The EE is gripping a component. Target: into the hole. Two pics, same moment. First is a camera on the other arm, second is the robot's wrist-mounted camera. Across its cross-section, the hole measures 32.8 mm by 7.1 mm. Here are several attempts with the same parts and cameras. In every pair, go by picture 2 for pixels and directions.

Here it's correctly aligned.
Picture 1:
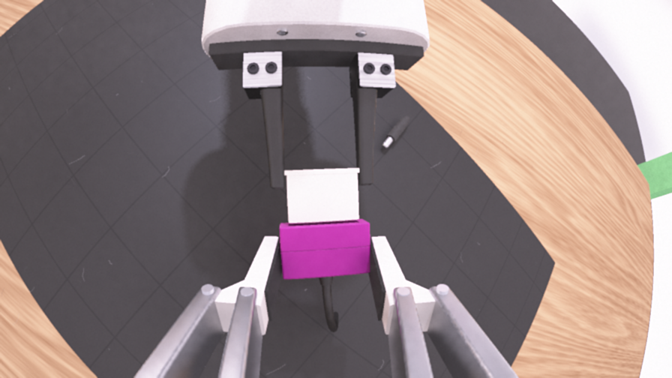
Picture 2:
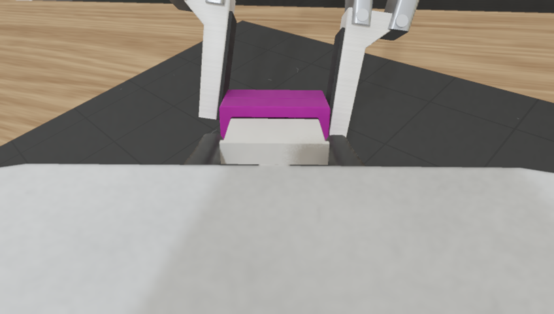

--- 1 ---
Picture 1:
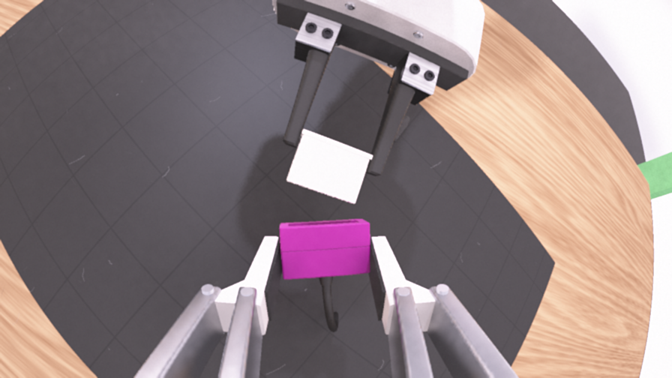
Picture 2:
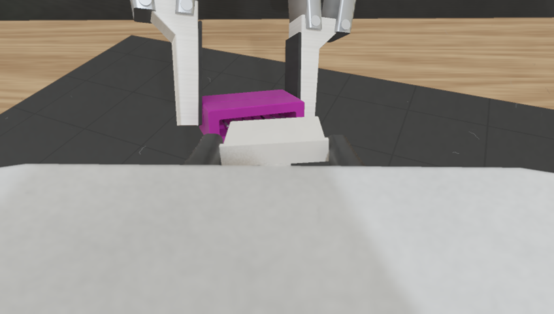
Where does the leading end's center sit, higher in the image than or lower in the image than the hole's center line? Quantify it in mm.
Higher, 2.9 mm
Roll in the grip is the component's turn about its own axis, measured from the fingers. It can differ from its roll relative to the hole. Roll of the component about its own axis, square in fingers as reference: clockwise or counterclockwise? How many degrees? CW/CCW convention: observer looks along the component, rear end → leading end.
Counterclockwise, 4°
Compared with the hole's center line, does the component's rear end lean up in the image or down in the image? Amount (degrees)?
Down, 2°
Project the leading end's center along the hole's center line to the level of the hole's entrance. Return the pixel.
(261, 116)
